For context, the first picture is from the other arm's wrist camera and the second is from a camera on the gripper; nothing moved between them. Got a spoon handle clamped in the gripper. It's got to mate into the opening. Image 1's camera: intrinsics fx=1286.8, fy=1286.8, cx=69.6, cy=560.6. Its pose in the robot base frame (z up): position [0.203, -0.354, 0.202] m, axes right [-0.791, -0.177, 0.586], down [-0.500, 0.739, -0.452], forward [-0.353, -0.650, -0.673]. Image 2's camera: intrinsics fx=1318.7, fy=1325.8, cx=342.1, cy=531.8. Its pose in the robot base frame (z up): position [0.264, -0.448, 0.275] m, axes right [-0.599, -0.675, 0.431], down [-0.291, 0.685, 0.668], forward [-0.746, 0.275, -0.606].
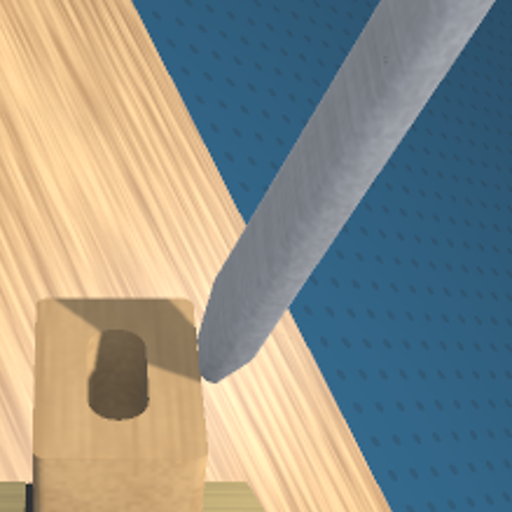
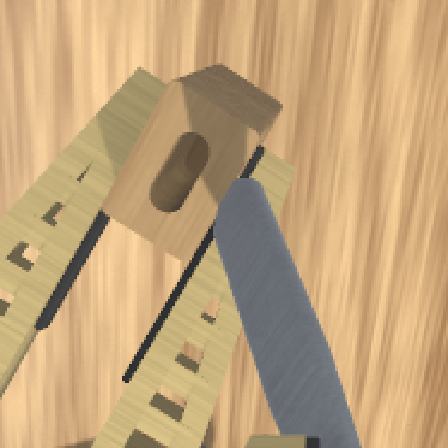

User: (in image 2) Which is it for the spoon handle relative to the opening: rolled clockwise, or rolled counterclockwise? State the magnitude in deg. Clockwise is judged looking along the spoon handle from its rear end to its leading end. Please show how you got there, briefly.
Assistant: Across its leading end, its midline runs from [221, 214] to [243, 178]
Matched to the opening, that would run from [221, 214] to [243, 178]
So it's rolled about 0°
=> 0 degrees

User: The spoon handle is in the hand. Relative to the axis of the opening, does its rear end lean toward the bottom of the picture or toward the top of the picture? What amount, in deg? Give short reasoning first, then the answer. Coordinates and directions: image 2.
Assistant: Leading end at [232, 196]
50 mm back along its center line: [320, 436]
If it were straight, that would be at [176, 279]
The difference has a component of 165.5 px toward the bottom of the picture
At about 12.17 px/mm, that's 165.5 / 12.17 = 13.6 mm
Its rear end leans asin(13.6 / 50) = 16° that way, so its leading end points toward the top of the picture
=> down, 16 degrees

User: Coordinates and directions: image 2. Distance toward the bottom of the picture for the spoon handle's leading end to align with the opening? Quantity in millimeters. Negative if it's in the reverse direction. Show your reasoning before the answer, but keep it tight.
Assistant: Leading end at [232, 196], opening at [179, 172]
Gap along the axis ≈ 0.6 mm
Pushed straight in, it lands at [232, 196]
Its miss has a component of 23.1 px toward the bottom of the picture
Scale that way ≈ 9.12 px/mm
Offset = 23.1 / 9.12 = 2.5 mm
=> -2.5

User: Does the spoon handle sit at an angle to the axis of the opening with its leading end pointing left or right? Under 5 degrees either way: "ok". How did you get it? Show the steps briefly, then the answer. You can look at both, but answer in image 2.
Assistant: Leading end at [232, 196]
50 mm back along its center line: [320, 436]
If it were straight, that would be at [176, 279]
The difference has a component of 137.2 px right
At about 12.36 px/mm, that's 137.2 / 12.36 = 11.1 mm
Its rear end leans asin(11.1 / 50) = 13° that way, so its leading end points left
=> left

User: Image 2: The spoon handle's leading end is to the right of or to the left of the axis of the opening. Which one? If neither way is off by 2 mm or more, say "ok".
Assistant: right
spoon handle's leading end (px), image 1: [209, 356]
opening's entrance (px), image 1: [117, 373]
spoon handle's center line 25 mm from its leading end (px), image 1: [401, 53]
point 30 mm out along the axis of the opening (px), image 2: [138, 209]
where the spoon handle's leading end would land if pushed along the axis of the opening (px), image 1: [208, 363]

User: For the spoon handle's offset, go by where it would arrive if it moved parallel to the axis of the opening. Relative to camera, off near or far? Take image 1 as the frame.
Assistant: Far

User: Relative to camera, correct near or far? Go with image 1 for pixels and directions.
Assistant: Near

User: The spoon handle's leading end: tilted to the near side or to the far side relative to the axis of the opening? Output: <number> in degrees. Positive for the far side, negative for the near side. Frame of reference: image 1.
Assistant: 5

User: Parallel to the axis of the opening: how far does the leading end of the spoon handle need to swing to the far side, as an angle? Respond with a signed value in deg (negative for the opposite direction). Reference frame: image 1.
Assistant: -5
